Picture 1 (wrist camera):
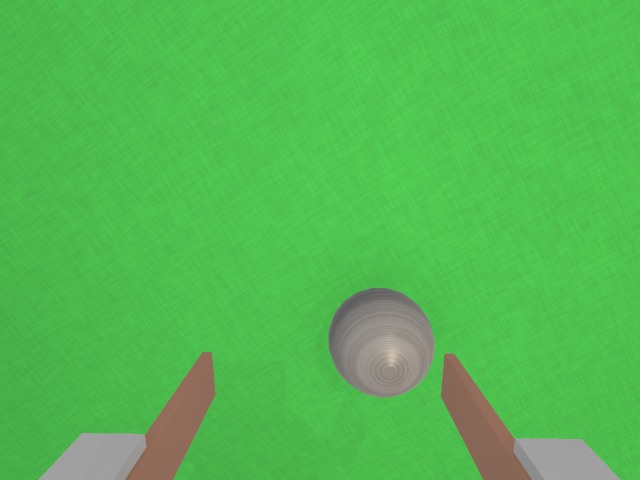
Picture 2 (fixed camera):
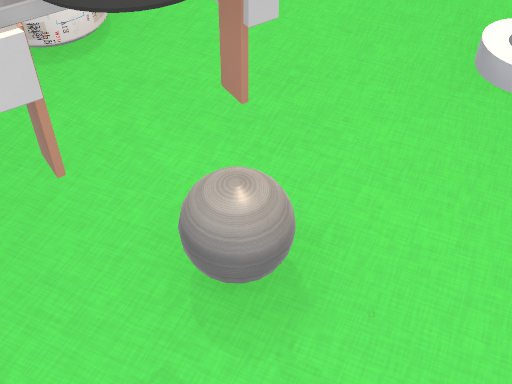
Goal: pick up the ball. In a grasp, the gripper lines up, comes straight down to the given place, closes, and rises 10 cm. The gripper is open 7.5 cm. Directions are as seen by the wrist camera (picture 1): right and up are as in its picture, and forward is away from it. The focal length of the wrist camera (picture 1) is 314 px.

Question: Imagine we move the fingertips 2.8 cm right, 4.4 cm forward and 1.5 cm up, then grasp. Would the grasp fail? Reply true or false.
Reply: true
